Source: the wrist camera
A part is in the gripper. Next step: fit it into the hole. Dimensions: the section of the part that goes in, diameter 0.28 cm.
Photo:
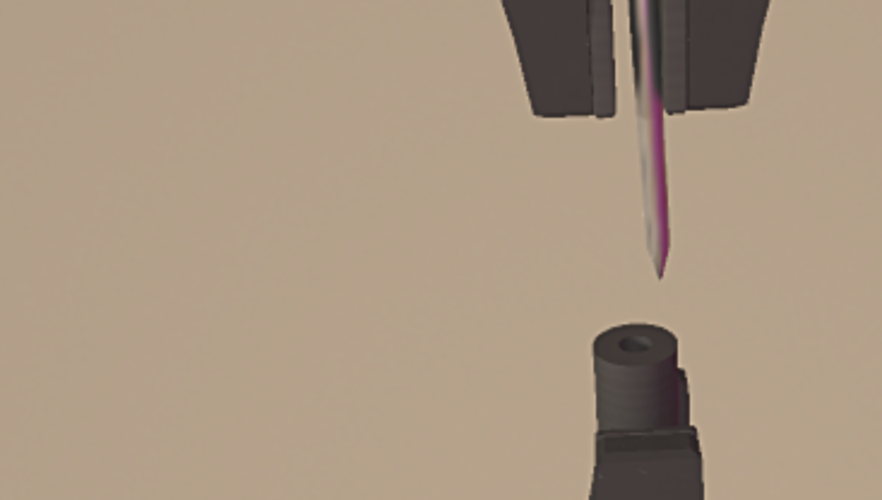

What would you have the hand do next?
Tilt the part's tail end 2 deg right and 3 deg away from the camera, pivoting on its tip. Shift the part 3 mm left and 2 mm towards the camera. Then guide it straight in.
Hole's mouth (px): x=635, y=344
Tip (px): x=660, y=278
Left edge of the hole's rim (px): x=618, y=344
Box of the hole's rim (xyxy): [618, 335, 651, 352]
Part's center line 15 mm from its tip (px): x=651, y=146
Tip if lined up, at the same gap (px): x=632, y=286
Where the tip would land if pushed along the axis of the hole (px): x=661, y=336
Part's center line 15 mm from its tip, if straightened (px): x=657, y=143
